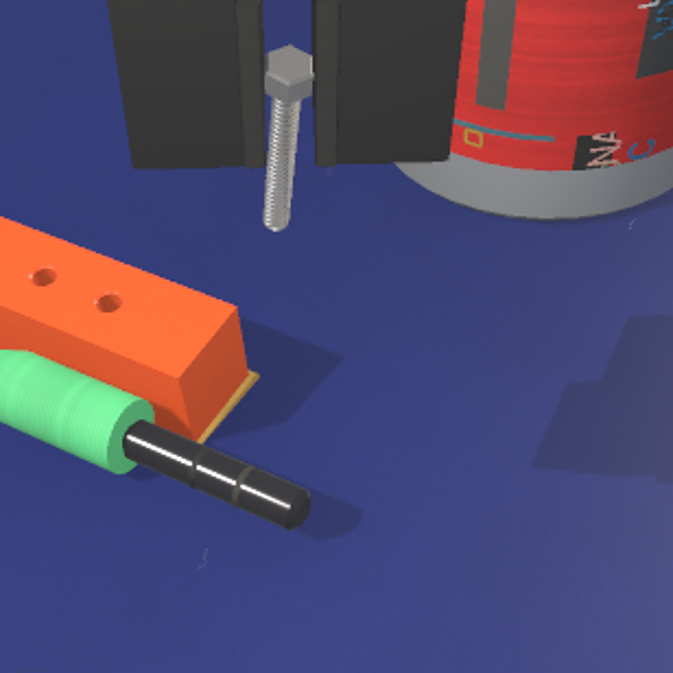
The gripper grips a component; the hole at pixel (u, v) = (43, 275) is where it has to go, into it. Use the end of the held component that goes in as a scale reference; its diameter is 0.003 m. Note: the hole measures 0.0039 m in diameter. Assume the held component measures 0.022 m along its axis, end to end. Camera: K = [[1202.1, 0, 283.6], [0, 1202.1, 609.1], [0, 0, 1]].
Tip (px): [275, 221]
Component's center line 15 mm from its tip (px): [284, 121]
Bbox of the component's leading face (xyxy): [262, 211, 288, 231]
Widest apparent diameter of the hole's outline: 25 px
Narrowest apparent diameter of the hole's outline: 17 px
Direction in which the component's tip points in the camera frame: [-0.07, 0.39, 0.92]
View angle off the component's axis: 41 deg
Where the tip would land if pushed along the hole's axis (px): [300, 422]
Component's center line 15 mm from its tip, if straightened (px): [261, 106]
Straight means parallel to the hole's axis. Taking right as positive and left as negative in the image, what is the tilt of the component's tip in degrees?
-7°
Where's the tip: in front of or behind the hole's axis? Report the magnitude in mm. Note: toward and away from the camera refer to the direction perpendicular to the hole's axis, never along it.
In front, 40.7 mm
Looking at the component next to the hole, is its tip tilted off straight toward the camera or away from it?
Its tip is tilted off away from the camera.
